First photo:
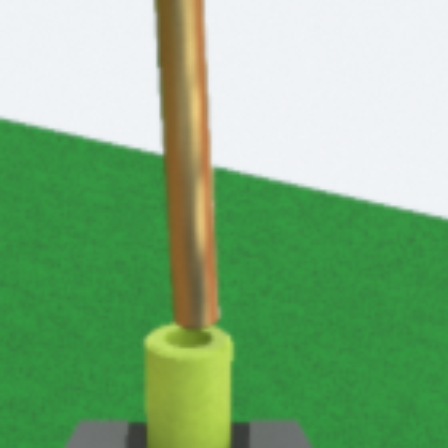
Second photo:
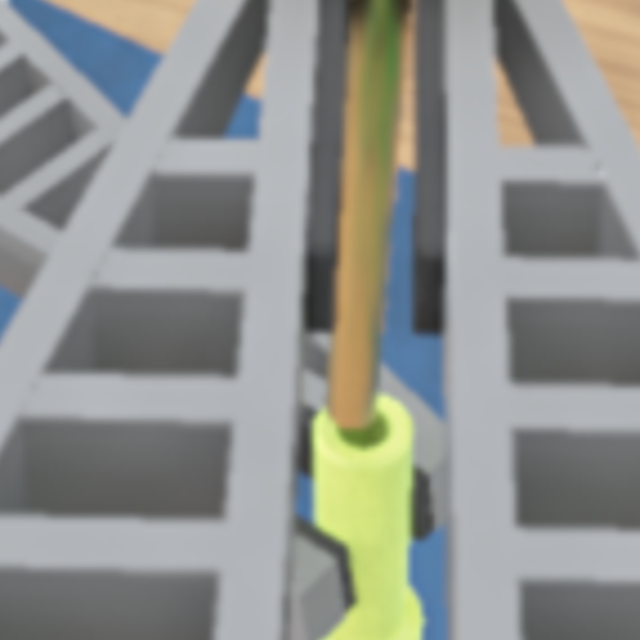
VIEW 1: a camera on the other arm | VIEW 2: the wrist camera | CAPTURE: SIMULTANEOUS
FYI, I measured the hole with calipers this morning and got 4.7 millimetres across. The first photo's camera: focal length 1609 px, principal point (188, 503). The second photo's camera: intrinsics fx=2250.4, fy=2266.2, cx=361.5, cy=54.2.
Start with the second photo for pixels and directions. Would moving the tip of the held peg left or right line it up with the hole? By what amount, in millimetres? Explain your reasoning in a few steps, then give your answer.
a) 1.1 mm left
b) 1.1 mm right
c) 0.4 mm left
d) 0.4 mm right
Tip at (350, 412), hole at (363, 427)
Gap along the axis ≈ 1.8 mm
Pushed straight in, it lands at (350, 427)
Its miss has a component of 13.2 px left
Scale that way ≈ 12.06 px/mm
Offset = 13.2 / 12.06 = 1.1 mm
Answer: b

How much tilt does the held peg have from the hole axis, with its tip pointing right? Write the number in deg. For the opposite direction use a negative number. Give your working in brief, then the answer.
Tip at (350, 412)
30 mm back along its center line: (370, 138)
If it were straight, that would be at (353, 146)
The difference has a component of 16.7 px right
At about 13.57 px/mm, that's 16.7 / 13.57 = 1.2 mm
Its rear end leans asin(1.2 / 30) = 2° that way, so its tip points left
Answer: -2

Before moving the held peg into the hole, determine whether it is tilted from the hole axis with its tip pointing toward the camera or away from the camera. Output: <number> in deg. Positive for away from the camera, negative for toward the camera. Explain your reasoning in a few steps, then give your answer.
If it were straight, the held peg would be seen about 40° from end-on
It's seen about 42° from end-on
Its rear end leans 42 - 40 = 2° away from the camera, so its tip points toward the camera
Answer: -2

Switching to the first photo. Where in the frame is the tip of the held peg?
(195, 323)

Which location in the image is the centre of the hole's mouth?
(188, 338)

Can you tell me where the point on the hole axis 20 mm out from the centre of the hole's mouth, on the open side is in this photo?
(188, 127)

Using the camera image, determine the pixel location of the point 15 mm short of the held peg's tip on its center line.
(187, 165)

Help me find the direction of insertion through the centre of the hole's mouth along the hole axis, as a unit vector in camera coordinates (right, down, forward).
[0.00, 0.88, 0.48]

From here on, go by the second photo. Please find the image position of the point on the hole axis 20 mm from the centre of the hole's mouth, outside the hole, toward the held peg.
(366, 259)

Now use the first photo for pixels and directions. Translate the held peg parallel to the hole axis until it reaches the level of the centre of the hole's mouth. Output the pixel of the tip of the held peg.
(195, 341)
